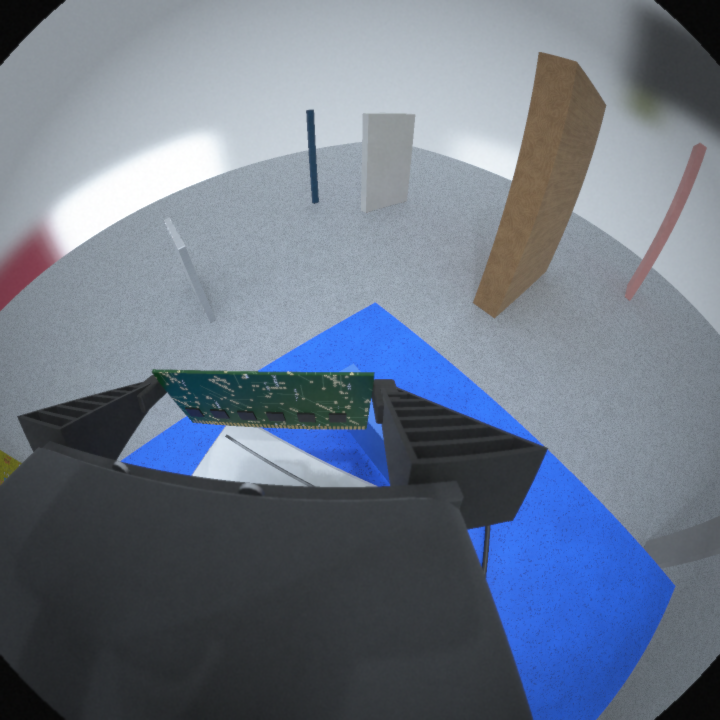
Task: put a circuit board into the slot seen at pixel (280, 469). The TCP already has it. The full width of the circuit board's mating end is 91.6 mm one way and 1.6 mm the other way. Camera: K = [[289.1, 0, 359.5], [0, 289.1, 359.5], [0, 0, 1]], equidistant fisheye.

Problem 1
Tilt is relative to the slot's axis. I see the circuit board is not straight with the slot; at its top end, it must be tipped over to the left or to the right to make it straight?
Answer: It must be tipped to the left.
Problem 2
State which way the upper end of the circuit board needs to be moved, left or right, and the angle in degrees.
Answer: Left, 1.8 degrees
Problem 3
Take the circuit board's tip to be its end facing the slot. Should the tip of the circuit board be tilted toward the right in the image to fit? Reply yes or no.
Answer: yes
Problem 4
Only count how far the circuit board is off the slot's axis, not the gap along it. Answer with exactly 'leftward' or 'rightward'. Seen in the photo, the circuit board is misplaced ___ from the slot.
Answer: rightward
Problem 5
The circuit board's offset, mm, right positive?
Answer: 5.4 mm
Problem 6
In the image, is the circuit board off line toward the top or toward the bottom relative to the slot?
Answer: Toward the top
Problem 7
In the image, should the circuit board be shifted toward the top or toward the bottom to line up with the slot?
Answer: Toward the bottom
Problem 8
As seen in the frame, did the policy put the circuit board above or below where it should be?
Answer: Above
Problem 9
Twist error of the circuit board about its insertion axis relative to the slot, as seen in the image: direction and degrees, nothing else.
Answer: counterclockwise 27.2°
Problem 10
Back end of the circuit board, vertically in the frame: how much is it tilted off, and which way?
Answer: 1.9°, up
